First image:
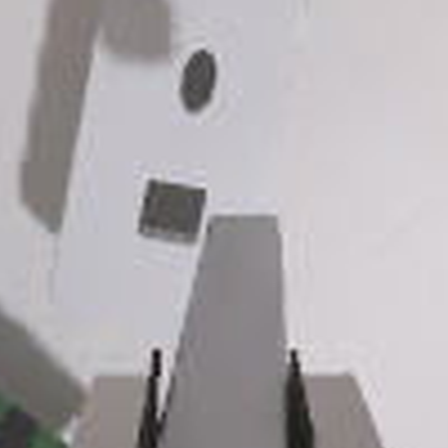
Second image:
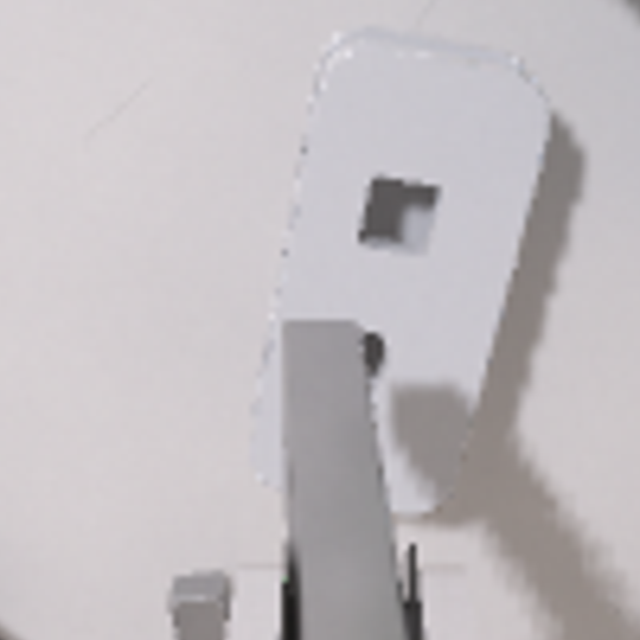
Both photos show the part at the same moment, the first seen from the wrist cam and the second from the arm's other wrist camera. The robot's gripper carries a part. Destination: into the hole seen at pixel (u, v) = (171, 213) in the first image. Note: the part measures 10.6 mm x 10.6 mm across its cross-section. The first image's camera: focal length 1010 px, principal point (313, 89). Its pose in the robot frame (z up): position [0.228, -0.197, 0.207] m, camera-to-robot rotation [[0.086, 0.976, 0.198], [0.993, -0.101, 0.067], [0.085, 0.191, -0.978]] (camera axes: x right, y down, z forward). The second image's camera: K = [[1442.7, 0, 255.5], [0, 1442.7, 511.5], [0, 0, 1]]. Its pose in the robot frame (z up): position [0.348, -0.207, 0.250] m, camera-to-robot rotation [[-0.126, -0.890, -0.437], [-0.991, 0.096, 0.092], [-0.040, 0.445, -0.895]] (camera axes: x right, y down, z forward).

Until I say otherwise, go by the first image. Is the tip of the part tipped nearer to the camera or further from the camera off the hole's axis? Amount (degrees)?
4 degrees further

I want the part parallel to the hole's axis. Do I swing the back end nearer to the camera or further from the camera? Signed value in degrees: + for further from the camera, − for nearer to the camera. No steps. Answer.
4

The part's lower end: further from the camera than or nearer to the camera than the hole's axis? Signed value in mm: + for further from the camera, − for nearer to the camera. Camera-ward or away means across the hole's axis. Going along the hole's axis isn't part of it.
-9

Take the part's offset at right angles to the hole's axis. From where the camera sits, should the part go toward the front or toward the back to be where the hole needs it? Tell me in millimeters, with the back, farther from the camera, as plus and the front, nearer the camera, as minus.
+9 mm

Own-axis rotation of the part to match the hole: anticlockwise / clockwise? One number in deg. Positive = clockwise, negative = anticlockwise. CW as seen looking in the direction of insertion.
10

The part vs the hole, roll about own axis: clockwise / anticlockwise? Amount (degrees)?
10 degrees anticlockwise

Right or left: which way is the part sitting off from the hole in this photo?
right

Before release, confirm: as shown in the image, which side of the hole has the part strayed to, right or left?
Right

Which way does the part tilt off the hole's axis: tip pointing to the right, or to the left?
right

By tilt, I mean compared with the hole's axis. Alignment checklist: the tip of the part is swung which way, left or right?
right
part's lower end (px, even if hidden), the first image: (243, 249)
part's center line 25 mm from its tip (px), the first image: (238, 304)
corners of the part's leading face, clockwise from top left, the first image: (212, 217), (276, 218), (274, 280), (211, 279)
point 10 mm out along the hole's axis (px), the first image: (169, 230)
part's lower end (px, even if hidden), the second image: (319, 355)
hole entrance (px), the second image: (399, 217)
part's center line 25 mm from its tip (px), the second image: (328, 441)
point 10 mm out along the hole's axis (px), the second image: (403, 234)
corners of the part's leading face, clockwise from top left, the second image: (285, 323), (355, 323), (353, 386), (284, 386)
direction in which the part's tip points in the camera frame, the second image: [0.00, -0.51, 0.86]

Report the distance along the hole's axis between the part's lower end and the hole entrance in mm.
Hard to tell at this size: roughly 26 to 46 mm. A closer look would settle it.
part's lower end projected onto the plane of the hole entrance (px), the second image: (319, 265)
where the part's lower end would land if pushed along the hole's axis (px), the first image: (239, 172)

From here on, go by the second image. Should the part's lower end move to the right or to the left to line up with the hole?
right

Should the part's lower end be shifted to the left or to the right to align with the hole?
right
